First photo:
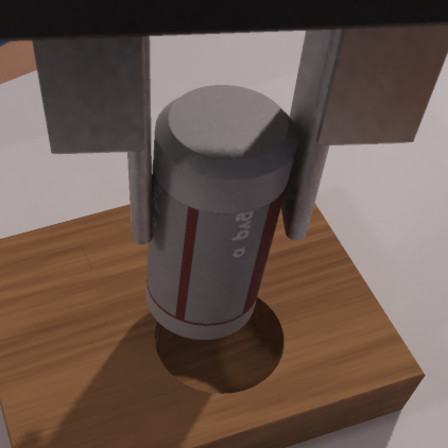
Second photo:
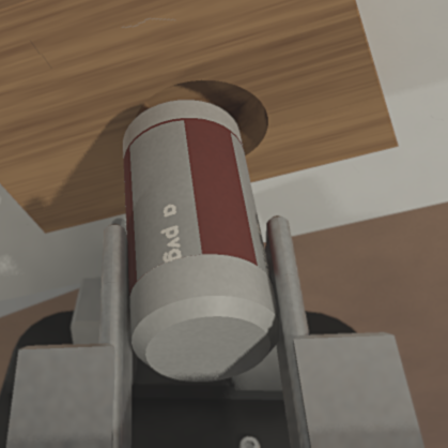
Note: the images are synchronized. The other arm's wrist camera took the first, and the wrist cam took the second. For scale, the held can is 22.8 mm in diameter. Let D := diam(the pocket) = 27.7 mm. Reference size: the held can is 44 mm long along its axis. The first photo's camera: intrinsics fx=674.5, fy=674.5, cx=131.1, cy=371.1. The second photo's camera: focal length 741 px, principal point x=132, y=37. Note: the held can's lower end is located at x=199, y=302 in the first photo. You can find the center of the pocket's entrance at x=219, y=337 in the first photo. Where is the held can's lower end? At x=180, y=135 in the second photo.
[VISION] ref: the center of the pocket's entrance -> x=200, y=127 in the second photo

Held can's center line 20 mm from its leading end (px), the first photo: x=210, y=233
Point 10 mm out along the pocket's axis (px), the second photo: x=204, y=165
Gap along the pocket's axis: 6 mm
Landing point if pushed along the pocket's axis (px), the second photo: x=179, y=112
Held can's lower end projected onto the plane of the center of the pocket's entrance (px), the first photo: x=198, y=318

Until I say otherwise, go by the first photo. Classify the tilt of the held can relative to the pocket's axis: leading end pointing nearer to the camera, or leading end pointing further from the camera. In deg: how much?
Nearer, 4°

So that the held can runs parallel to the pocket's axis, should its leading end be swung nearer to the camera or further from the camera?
Further

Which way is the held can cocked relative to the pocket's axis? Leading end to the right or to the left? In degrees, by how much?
Left, 3°

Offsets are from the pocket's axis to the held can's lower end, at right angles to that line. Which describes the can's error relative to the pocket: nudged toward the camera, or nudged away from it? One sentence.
It's nudged away from the camera.

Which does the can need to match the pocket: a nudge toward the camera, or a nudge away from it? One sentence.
It needs a nudge toward the camera.

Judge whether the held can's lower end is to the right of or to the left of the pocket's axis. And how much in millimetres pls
Left, 5 mm

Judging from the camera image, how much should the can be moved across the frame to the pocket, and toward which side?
5 mm toward the right

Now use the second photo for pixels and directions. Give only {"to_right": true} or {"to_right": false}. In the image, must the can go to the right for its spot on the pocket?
{"to_right": true}
